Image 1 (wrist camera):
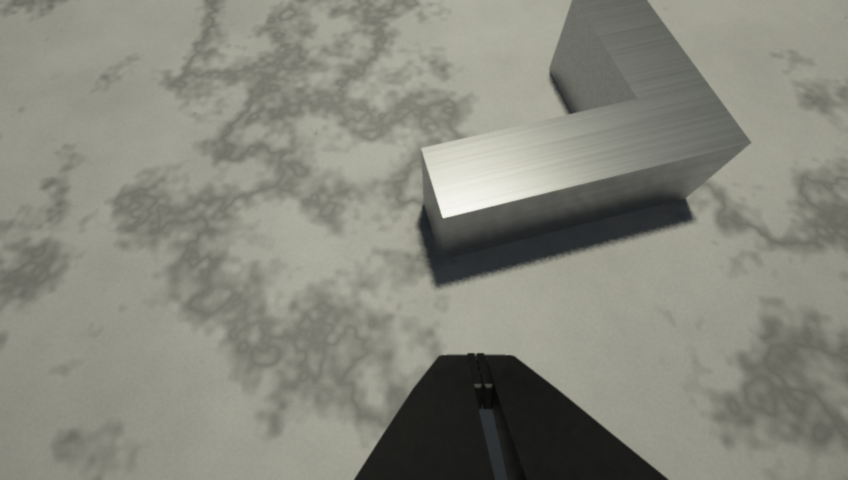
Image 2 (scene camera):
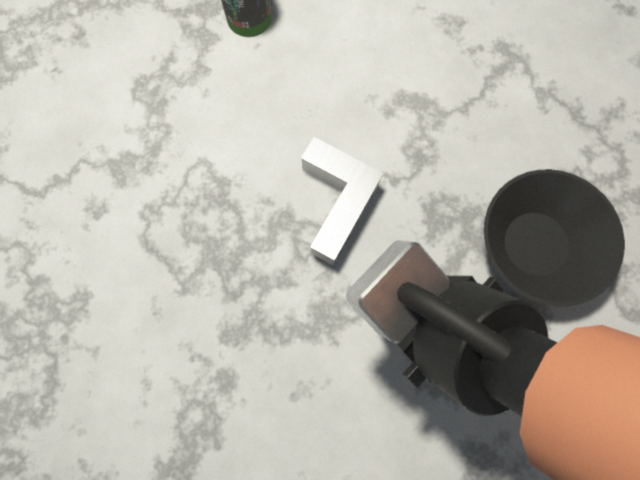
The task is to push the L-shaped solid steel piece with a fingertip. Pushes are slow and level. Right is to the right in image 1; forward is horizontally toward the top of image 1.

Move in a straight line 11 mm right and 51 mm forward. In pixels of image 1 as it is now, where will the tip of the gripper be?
(503, 179)

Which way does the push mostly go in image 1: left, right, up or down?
up

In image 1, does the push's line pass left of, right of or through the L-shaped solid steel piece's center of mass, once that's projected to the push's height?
Left of it

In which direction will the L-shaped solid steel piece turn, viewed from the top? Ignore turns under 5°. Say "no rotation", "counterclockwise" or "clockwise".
clockwise

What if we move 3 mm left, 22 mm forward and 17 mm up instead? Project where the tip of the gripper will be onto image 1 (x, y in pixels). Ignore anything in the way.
(465, 251)

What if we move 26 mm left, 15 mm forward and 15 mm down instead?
(376, 314)

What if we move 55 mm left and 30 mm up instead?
(169, 344)
